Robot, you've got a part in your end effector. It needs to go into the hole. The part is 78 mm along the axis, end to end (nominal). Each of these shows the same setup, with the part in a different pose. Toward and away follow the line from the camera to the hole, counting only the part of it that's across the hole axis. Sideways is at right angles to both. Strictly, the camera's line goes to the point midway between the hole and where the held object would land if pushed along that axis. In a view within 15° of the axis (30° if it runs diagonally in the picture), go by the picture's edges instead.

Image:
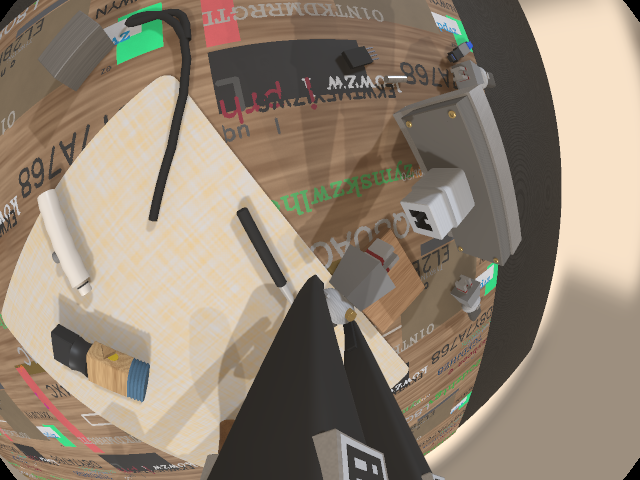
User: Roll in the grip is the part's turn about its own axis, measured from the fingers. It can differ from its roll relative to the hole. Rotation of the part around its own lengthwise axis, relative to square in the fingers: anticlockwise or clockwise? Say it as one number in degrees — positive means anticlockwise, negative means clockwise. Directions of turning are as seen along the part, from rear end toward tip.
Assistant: -22

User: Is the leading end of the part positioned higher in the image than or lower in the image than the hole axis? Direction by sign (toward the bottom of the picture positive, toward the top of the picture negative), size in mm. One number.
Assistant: -2

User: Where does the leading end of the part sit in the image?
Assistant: [388, 248]

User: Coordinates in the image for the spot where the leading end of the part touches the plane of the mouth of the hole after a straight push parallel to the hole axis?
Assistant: [419, 218]

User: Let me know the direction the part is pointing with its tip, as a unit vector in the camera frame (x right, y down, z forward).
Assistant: [0.69, -0.71, 0.12]

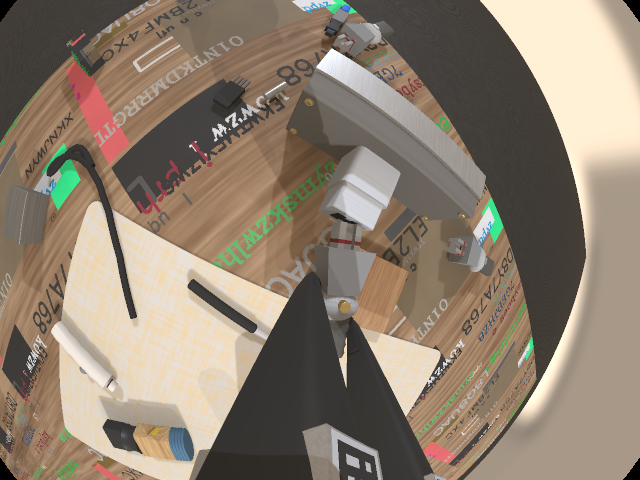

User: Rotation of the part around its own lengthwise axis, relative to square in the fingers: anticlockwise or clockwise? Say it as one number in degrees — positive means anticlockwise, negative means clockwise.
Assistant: 1

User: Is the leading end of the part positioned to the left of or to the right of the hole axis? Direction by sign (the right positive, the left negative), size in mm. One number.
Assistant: 2

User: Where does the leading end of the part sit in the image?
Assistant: [347, 223]

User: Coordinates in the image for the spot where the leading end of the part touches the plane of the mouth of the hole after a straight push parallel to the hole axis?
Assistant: [348, 220]

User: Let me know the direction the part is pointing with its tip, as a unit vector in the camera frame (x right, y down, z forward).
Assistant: [0.14, -0.99, 0.01]

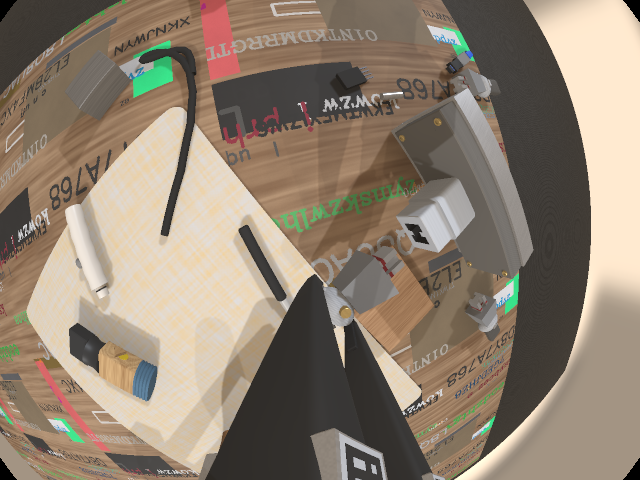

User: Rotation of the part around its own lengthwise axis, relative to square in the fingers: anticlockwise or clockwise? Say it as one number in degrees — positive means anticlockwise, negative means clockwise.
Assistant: 0

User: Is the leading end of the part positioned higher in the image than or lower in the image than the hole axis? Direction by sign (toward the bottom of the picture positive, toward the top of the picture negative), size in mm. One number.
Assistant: 0

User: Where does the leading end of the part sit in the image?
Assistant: [394, 254]

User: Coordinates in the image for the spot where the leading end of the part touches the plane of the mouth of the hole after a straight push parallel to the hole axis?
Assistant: [416, 233]

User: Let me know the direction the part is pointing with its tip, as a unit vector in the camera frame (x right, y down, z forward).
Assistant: [0.77, -0.63, 0.11]

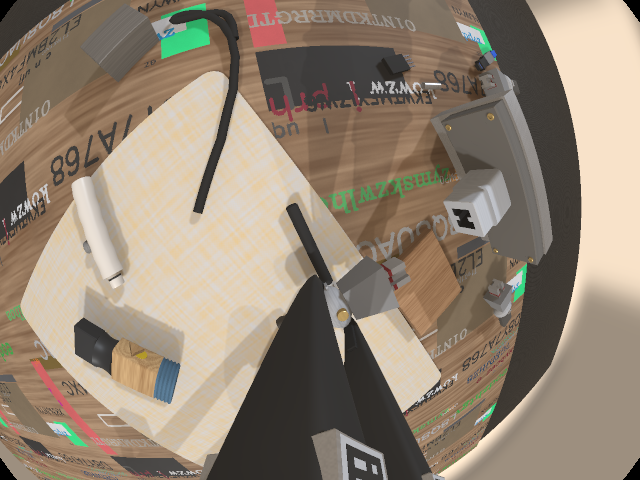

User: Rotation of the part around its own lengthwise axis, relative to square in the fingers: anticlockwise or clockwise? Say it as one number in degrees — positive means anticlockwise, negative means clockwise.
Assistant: 1

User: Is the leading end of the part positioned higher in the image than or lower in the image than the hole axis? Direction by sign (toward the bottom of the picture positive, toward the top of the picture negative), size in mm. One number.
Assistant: -6

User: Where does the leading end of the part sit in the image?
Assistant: [402, 268]

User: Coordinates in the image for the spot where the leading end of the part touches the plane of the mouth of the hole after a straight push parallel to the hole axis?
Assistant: [455, 214]

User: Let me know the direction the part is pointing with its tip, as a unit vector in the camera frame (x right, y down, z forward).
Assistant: [0.88, -0.47, 0.05]

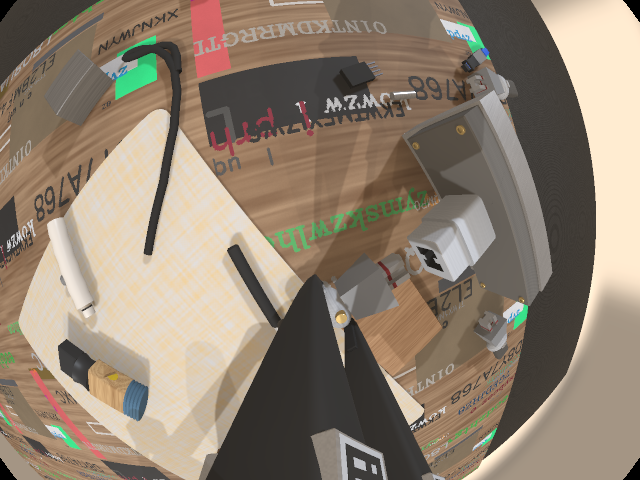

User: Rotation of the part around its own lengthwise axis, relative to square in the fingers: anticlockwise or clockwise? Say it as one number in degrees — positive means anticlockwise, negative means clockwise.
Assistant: -3

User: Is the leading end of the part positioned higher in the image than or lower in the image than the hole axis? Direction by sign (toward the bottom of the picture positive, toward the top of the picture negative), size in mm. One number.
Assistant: -9

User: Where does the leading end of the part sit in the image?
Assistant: [401, 264]

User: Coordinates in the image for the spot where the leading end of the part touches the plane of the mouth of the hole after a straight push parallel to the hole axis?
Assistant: [415, 252]

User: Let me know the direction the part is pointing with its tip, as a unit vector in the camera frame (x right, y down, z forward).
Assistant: [0.84, -0.53, -0.04]

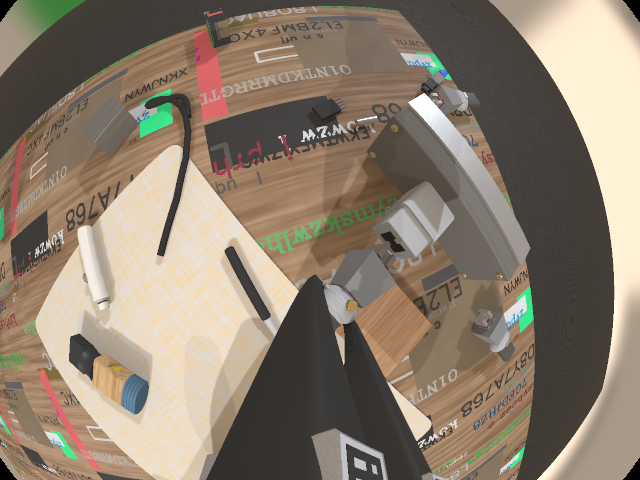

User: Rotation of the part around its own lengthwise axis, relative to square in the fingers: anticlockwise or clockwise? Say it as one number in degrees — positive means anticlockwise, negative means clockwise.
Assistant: 0

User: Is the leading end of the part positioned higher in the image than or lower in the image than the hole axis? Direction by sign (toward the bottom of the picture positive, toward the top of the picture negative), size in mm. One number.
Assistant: 1

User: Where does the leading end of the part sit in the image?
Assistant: [385, 251]

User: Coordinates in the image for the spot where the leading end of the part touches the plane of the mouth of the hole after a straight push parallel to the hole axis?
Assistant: [389, 247]

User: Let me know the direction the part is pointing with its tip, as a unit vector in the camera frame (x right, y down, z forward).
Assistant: [0.68, -0.64, 0.35]

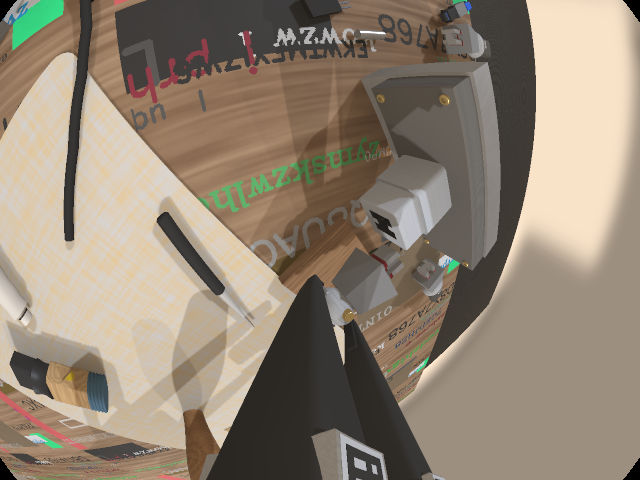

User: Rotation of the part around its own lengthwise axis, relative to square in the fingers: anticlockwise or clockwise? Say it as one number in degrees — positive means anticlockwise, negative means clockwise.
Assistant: -15

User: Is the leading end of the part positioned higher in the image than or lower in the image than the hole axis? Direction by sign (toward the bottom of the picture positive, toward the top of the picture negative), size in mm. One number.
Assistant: 16

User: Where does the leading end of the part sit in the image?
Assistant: [394, 254]

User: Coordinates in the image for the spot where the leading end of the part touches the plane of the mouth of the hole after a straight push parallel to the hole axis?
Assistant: [394, 254]

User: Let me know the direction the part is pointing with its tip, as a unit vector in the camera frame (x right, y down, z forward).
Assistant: [0.77, -0.63, 0.11]
